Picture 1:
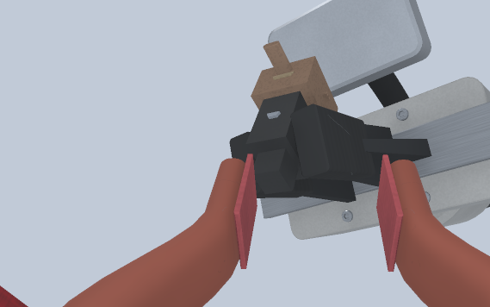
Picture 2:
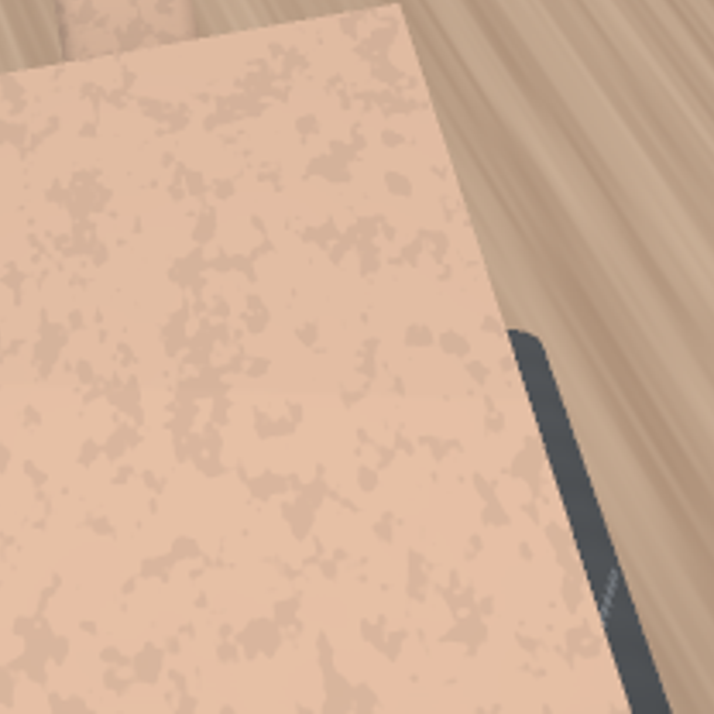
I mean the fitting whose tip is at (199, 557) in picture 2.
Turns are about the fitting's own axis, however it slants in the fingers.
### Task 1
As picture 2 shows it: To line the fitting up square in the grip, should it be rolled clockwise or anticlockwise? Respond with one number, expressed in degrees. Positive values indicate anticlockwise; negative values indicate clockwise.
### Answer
-12

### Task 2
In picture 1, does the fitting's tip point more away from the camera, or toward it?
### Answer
Toward

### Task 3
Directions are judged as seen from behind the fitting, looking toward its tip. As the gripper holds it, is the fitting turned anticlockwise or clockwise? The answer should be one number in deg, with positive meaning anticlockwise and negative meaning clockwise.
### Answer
12
